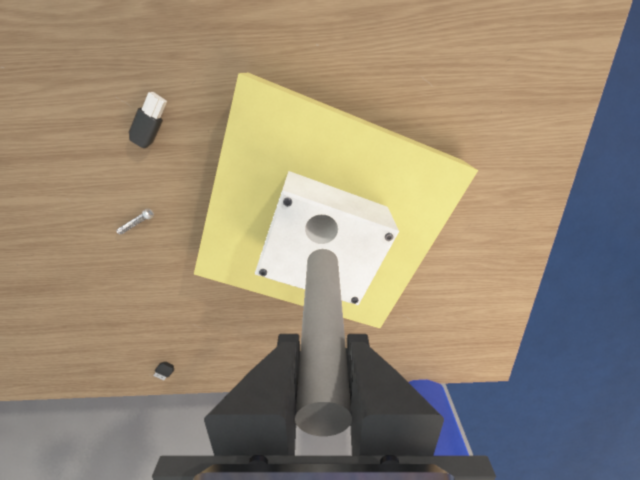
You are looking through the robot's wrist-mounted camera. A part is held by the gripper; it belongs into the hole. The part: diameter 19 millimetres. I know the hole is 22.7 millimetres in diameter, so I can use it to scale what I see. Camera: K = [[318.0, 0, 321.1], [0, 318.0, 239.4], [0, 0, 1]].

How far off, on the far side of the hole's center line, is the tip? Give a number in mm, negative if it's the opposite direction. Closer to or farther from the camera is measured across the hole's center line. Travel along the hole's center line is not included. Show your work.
Tip at (322, 262), hole at (321, 229)
Gap along the axis ≈ 31.4 mm
Pushed straight in, it lands at (322, 237)
Its miss has a component of 8.2 px away from the camera
Scale that way ≈ 1.3 px/mm
Offset = 8.2 / 1.3 = 6.3 mm
Final answer: 6.3

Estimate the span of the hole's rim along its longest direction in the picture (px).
33 px

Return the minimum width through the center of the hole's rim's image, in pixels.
30 px

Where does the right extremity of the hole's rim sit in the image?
(338, 229)

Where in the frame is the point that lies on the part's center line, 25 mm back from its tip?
(322, 287)

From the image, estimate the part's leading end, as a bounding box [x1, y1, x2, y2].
[307, 248, 338, 275]

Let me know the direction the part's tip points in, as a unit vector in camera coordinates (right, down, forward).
[0.00, -0.48, 0.88]

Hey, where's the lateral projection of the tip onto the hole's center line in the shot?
(321, 253)

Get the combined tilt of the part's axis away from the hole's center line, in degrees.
0 deg
